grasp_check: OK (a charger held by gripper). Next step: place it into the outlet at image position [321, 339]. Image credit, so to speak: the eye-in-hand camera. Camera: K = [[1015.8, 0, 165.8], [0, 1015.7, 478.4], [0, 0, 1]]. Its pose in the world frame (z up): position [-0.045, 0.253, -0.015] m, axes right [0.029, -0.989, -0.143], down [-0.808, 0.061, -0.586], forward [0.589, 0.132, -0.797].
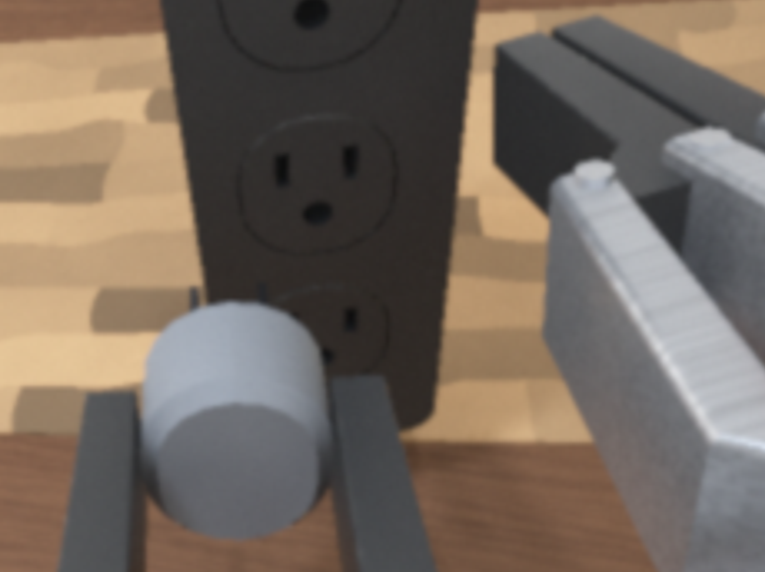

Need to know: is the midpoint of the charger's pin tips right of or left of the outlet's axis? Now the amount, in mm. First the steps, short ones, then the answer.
Leading end at (229, 319), outlet at (321, 339)
Gap along the axis ≈ 17.5 mm
Pushed straight in, it lands at (226, 258)
Its miss has a component of 86.8 px left
Scale that way ≈ 4.73 px/mm
Offset = 86.8 / 4.73 = 18.4 mm
=> left, 18.4 mm
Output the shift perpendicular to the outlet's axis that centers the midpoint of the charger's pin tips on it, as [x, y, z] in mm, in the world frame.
[0.7, -18.8, -26.6]
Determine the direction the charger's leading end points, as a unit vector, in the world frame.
[0.99, 0.04, -0.16]
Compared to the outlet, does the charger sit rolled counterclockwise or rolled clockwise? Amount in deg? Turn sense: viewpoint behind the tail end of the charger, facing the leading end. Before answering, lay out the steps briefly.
Across its leading end, its midline runs from (193, 321) to (266, 317)
Matched to the outlet, that would run from (193, 323) to (266, 315)
So it's rolled about 3° clockwise
=> clockwise, 3 degrees
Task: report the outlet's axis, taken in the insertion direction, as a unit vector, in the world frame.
[1.00, 0.04, 0.00]
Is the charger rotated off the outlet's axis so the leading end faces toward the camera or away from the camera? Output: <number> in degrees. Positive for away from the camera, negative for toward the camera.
9
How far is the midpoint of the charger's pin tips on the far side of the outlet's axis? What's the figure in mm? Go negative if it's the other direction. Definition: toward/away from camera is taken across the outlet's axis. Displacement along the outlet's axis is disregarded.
-26.9
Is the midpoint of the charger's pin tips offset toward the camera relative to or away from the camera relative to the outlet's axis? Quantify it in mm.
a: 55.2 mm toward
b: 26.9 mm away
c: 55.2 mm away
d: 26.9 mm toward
d
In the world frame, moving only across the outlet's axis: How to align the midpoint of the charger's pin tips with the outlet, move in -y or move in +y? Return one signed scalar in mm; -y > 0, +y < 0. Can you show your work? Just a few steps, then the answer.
Move right ≈ 18.3 mm, along [0.04, -1.00, 0.02]
Move away from the camera ≈ 26.9 mm, along [0.00, -0.02, -1.00]
y: 18.3 × -1.0 + 26.9 × -0.02 = -18.8 mm
=> 18.8
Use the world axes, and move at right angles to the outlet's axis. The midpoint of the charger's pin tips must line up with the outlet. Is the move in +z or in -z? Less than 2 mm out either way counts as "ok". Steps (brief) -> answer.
Move right ≈ 18.3 mm, along [0.04, -1.00, 0.02]
Move away from the camera ≈ 26.9 mm, along [0.00, -0.02, -1.00]
z: 18.3 × 0.02 + 26.9 × -1.0 = -26.5 mm
=> -z
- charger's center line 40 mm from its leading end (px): (236, 462)
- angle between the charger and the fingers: 2 degrees
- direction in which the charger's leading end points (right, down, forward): [0.02, -0.70, 0.71]
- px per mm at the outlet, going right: 4.6
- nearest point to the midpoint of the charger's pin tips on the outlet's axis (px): (329, 398)
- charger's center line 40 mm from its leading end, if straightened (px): (240, 486)
